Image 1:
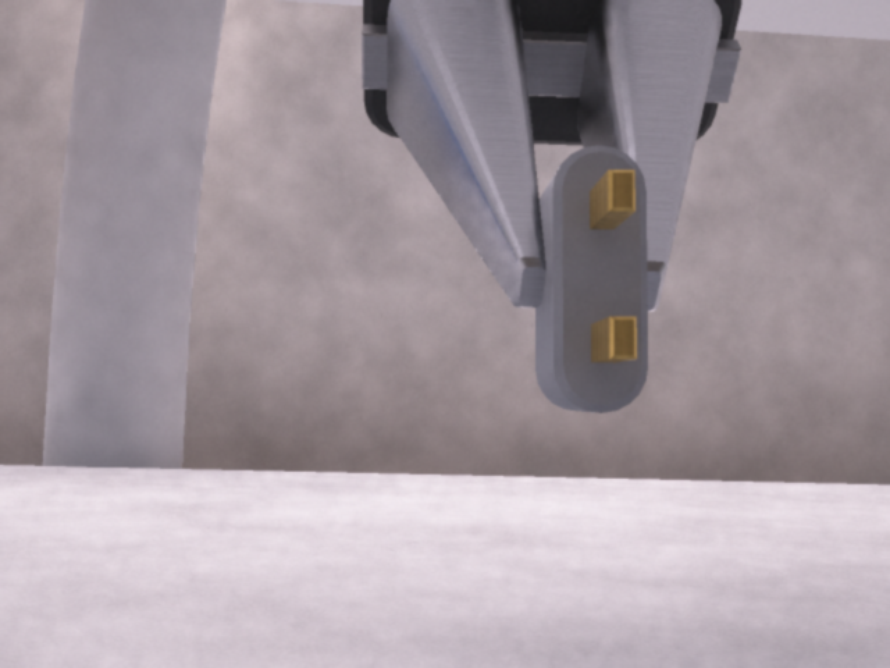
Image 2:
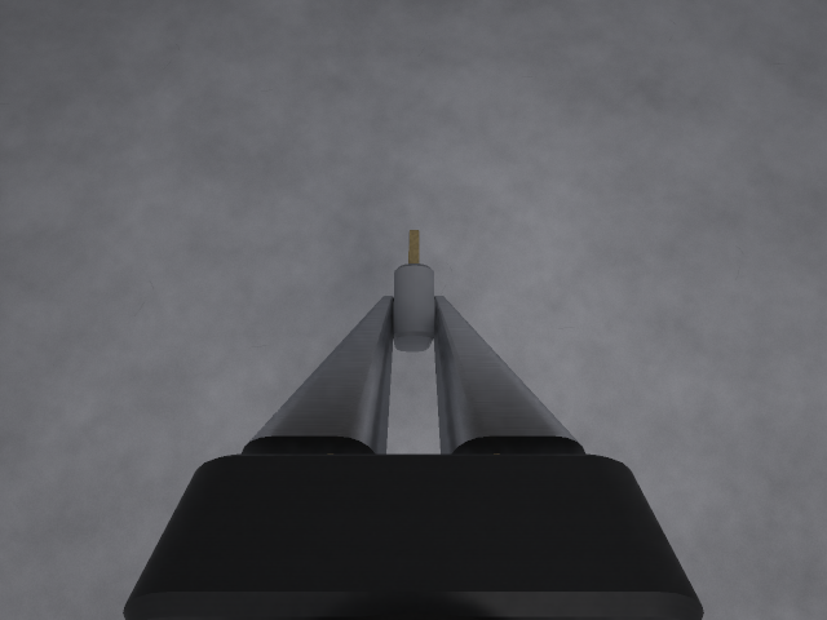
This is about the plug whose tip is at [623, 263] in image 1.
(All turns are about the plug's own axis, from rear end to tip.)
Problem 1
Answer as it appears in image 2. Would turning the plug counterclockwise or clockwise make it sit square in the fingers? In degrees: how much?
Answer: 2° counterclockwise
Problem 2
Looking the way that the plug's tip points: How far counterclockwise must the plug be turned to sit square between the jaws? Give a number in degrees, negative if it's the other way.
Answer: 2
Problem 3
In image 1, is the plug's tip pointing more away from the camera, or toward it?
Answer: toward
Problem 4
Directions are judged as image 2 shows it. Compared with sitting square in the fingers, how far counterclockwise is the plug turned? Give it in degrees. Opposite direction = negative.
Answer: -2
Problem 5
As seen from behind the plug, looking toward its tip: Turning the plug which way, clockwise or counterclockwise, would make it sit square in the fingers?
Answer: counterclockwise
